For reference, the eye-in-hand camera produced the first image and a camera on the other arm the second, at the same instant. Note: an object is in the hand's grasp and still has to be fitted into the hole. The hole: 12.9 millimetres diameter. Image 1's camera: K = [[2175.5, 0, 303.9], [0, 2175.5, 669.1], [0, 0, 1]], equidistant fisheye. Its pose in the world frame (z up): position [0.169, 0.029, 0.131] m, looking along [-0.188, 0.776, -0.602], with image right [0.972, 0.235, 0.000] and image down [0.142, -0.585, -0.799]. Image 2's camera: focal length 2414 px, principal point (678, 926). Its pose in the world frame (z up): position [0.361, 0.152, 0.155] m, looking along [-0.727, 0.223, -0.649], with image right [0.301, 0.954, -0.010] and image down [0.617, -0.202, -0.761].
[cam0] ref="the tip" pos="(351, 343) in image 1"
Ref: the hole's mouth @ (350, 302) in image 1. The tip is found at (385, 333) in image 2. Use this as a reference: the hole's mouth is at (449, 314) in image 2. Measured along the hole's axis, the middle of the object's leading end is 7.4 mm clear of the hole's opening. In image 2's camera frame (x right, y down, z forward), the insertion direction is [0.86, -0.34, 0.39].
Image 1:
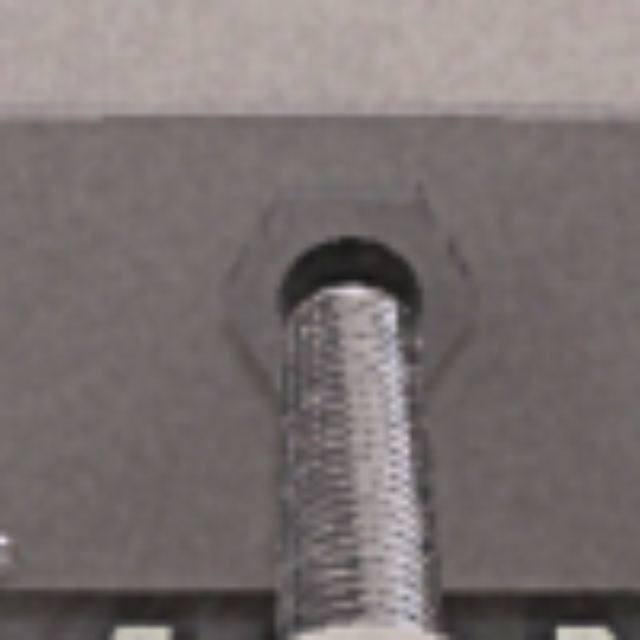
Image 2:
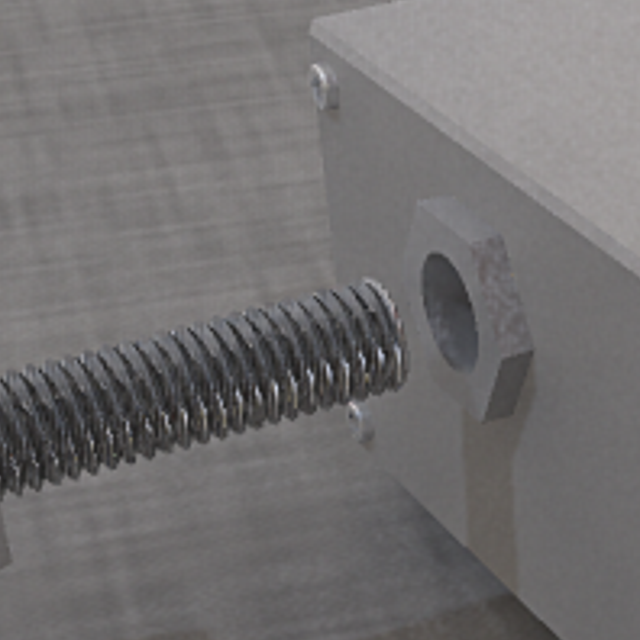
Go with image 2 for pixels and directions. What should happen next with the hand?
It's lined up and straight, so guide it straight in.
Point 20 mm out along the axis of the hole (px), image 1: (354, 414)
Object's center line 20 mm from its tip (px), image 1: (355, 464)
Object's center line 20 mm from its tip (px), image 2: (203, 382)
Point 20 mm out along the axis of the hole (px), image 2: (272, 362)
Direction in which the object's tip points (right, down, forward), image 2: [0.86, -0.34, 0.39]
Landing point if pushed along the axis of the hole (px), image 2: (449, 315)
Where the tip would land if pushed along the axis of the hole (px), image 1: (350, 303)
